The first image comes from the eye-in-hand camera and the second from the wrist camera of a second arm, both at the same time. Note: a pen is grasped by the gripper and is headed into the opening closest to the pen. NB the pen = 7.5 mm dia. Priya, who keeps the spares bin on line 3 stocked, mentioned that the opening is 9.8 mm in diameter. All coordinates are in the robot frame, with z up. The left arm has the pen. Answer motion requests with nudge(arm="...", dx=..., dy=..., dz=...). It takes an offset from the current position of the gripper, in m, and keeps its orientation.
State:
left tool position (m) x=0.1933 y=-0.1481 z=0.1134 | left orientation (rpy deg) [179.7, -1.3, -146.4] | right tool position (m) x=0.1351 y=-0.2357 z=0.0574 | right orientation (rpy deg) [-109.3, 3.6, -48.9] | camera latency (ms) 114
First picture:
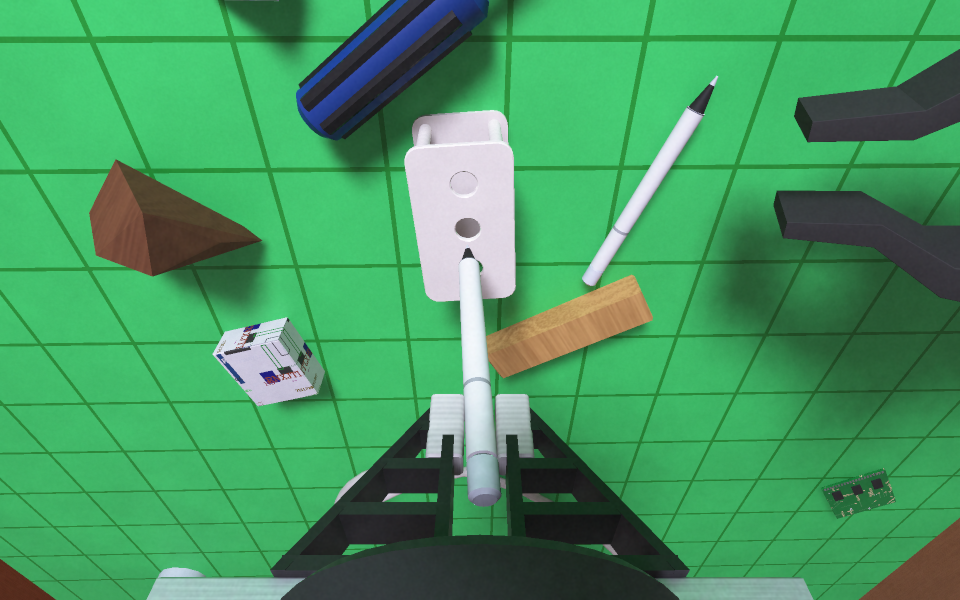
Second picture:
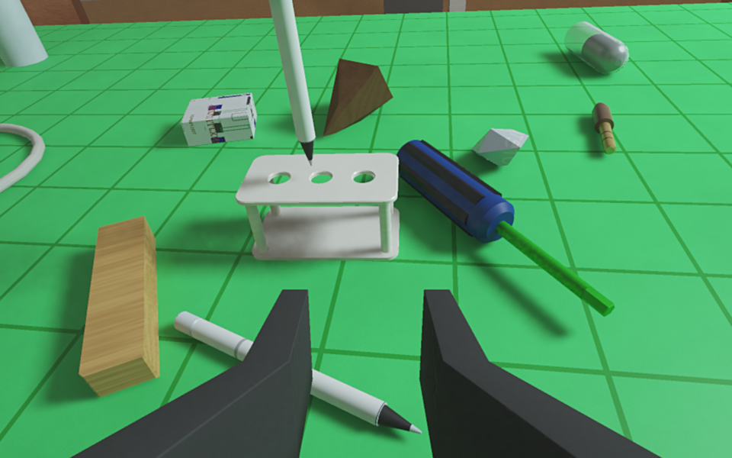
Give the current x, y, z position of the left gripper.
x=0.1933 y=-0.1481 z=0.1134
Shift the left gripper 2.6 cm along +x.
nudge(arm="left", dx=0.0260, dy=0.0000, dz=0.0000)
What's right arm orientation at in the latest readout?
[-109.3, 3.6, -48.9]
